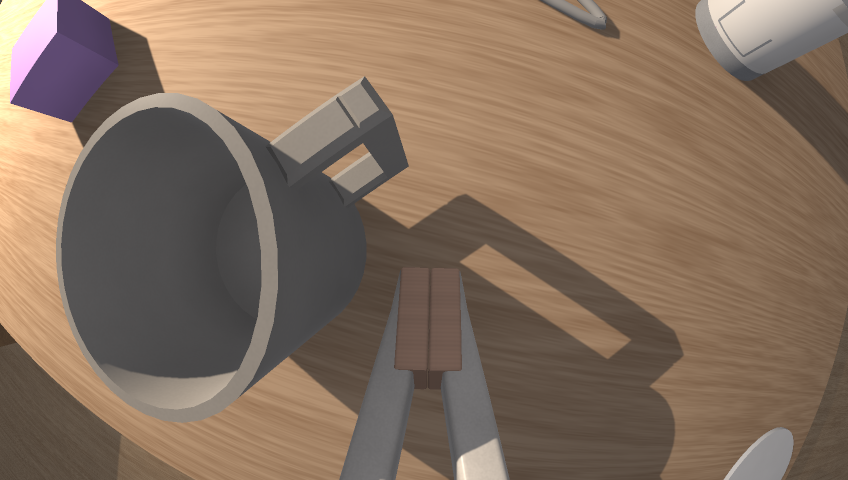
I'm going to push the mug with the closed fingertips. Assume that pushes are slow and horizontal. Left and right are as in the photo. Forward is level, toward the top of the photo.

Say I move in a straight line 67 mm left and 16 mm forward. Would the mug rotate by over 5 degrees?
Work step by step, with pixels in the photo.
The push goes from (430, 284) to (261, 240).
In the photo, it goes mostly left.
The center of mass is at (253, 242). Projected to the push's height, it's at (274, 242).
The push's line passes through the center of mass.
Pushing left, through the center of mass, slides it with almost no turn.
Answer: No.

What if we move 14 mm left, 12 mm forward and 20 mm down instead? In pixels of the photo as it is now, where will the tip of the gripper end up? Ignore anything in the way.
(397, 249)
